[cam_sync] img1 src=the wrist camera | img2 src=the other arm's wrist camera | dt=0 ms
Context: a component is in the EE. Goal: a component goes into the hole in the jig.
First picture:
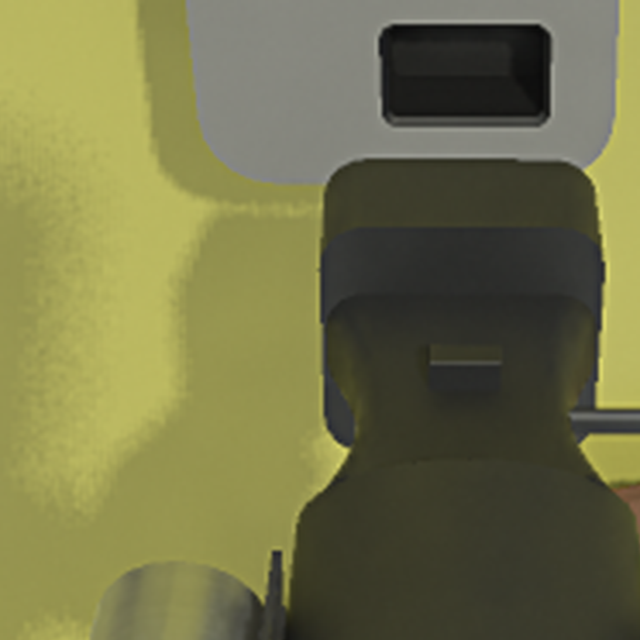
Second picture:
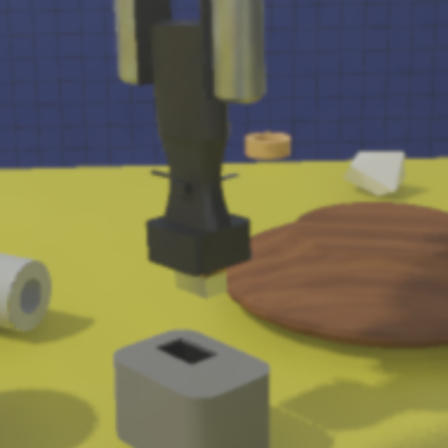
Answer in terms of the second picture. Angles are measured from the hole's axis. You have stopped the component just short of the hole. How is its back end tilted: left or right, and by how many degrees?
Left, 2°

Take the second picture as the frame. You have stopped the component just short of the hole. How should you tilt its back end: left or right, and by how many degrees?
Right, 2°

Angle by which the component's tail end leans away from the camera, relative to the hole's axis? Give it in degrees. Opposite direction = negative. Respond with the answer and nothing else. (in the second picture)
+1

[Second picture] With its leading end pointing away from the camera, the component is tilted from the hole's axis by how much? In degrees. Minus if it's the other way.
-1

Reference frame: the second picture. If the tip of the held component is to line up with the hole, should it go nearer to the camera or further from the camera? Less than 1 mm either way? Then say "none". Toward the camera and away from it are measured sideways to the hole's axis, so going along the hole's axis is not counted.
nearer

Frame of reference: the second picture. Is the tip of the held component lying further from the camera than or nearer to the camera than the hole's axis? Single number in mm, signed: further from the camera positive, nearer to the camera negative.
+2.7

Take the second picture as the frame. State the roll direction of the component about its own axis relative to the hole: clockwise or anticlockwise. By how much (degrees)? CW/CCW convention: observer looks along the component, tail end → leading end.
clockwise, 2°
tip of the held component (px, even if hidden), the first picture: (457, 221)
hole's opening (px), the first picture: (465, 76)
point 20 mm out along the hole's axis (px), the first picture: (460, 205)
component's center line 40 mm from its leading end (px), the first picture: (467, 542)
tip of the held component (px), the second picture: (201, 289)
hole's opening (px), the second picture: (186, 350)
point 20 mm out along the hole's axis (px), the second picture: (185, 272)
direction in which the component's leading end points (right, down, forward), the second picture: [0.05, 0.97, 0.23]
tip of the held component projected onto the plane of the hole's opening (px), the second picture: (201, 346)
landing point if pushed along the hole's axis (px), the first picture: (461, 128)

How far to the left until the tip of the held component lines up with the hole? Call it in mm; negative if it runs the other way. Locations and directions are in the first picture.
-0.2

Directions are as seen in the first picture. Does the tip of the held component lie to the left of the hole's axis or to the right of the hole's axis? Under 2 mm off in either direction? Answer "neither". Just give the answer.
neither

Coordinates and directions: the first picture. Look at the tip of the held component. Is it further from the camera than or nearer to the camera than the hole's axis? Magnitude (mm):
further, 4.6 mm

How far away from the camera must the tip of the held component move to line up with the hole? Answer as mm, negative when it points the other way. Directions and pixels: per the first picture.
-4.6
